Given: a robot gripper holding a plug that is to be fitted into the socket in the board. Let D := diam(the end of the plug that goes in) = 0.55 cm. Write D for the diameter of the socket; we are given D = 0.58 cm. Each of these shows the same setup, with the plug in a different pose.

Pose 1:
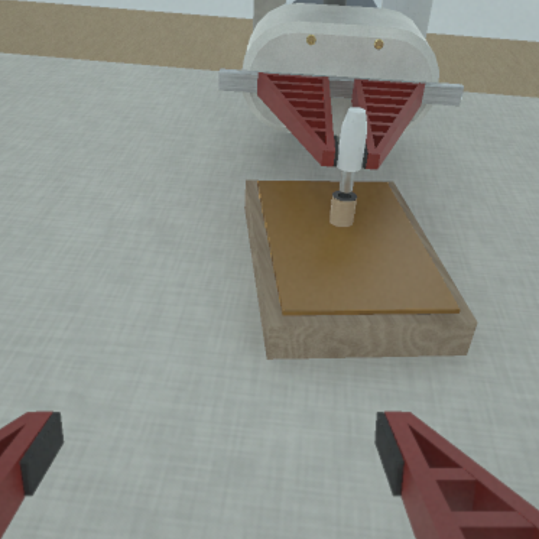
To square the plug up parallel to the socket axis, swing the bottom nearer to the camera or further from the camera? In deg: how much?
Further, 0.1 degrees
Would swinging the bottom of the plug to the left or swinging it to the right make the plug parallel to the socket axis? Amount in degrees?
Left, 0.4 degrees
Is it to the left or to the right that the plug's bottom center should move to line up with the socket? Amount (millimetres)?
0.0 mm
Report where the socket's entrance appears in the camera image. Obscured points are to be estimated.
(344, 195)

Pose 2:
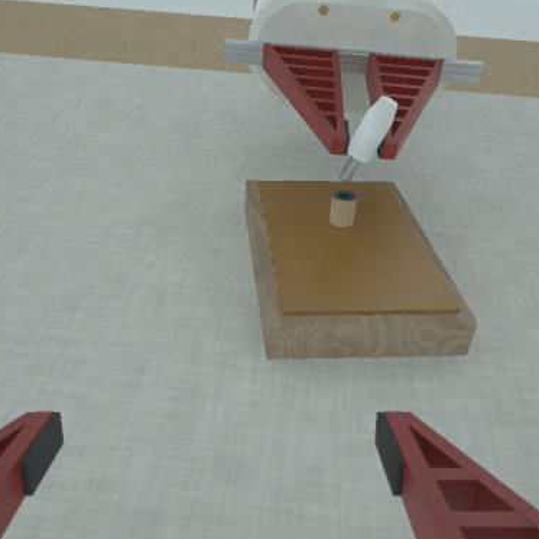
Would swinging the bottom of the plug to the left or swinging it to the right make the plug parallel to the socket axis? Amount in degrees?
Right, 21.4 degrees
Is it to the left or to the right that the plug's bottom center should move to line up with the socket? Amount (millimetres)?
Right, 1.4 mm
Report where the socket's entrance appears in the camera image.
(344, 195)

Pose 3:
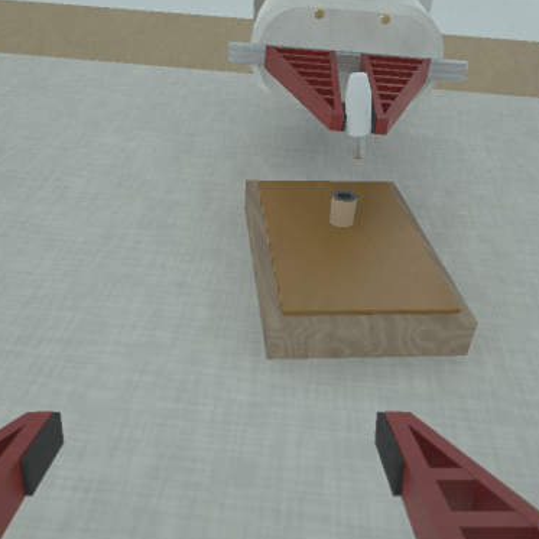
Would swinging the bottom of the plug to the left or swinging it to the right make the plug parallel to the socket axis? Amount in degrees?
Left, 8.9 degrees
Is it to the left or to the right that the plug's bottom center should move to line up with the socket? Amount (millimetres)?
Left, 3.4 mm
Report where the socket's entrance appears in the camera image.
(344, 195)

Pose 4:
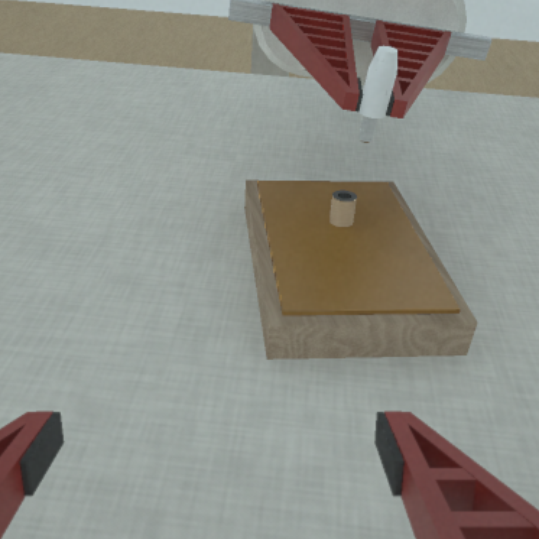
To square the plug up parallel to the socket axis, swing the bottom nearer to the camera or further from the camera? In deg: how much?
Nearer, 2.8 degrees
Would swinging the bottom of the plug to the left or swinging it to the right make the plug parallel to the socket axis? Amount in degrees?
Right, 5.0 degrees
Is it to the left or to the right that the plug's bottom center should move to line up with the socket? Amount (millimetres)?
Left, 4.4 mm
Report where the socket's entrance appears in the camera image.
(344, 195)

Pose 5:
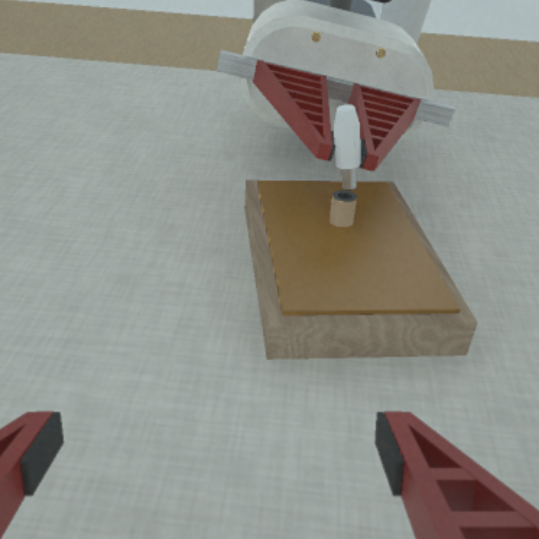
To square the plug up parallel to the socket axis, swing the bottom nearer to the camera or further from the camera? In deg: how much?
Nearer, 2.8 degrees
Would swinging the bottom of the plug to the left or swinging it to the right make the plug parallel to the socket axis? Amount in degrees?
Left, 10.2 degrees
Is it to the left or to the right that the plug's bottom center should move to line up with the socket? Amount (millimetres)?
Left, 1.5 mm
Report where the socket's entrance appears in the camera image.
(344, 195)

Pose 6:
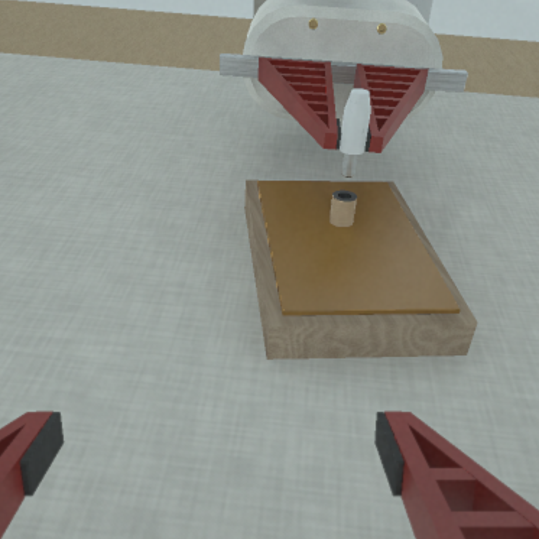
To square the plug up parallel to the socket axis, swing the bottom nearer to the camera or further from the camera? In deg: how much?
0.0 degrees
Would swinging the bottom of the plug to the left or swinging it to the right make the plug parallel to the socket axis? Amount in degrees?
0.0 degrees
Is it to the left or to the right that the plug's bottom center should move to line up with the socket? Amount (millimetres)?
0.0 mm
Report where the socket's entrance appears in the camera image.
(344, 195)

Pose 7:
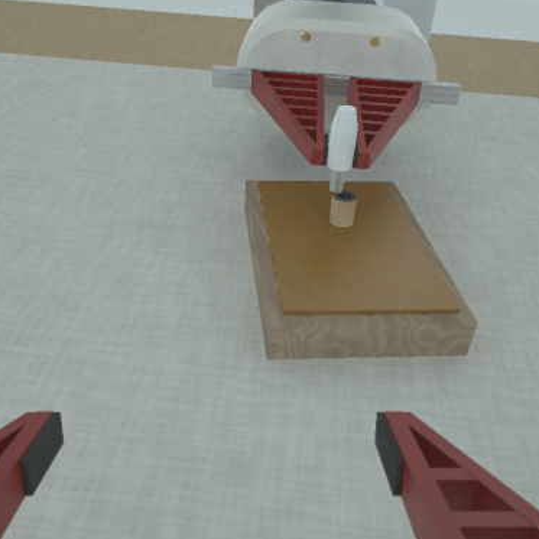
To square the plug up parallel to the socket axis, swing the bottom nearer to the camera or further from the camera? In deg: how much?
0.0 degrees
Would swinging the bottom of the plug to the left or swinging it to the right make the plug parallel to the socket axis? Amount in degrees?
0.0 degrees
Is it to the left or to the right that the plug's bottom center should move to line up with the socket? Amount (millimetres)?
Right, 4.0 mm
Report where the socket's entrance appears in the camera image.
(344, 195)
